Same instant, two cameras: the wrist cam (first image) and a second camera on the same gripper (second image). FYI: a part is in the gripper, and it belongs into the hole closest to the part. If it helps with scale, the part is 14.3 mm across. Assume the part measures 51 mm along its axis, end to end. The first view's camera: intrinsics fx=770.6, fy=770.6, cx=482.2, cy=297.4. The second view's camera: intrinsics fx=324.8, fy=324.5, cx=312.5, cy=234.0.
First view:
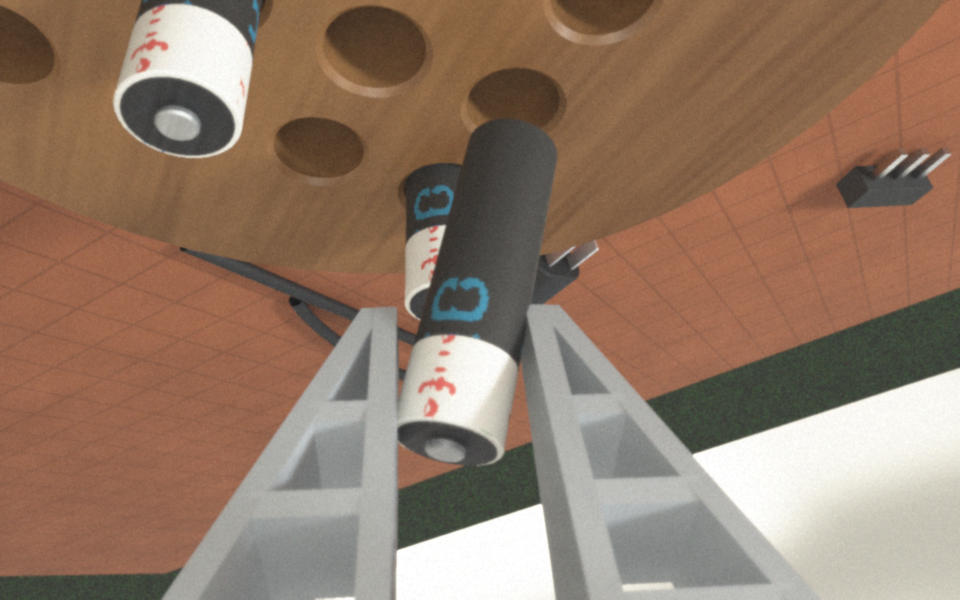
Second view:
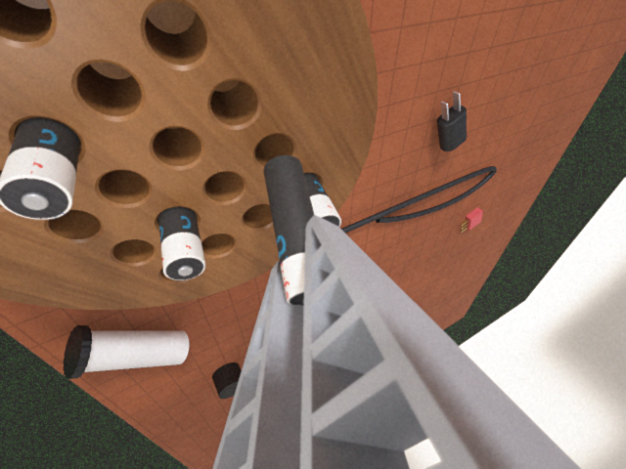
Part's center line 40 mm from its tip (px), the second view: (304, 267)
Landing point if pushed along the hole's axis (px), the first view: (509, 112)
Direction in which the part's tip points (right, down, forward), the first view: [0.19, -0.83, 0.53]
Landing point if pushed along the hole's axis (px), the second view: (276, 155)
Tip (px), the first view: (512, 150)

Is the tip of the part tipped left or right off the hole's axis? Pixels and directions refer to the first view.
Right
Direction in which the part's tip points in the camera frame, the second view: [-0.21, -0.86, 0.46]
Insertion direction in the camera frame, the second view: [-0.35, -0.73, 0.59]
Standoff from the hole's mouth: 8.3 mm
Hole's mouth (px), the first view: (513, 108)
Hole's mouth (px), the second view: (275, 153)

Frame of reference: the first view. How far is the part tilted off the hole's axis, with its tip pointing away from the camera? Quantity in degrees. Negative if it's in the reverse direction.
+2

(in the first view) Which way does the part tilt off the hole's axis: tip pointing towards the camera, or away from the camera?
Away

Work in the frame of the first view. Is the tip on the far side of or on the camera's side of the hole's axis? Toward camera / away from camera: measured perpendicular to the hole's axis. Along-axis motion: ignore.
Far side

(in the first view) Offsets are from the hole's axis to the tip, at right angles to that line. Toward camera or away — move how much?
0.6 mm toward the camera.
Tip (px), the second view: (282, 168)

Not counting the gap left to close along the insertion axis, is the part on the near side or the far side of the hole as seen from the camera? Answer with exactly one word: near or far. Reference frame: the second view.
far

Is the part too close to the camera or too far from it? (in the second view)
Too far
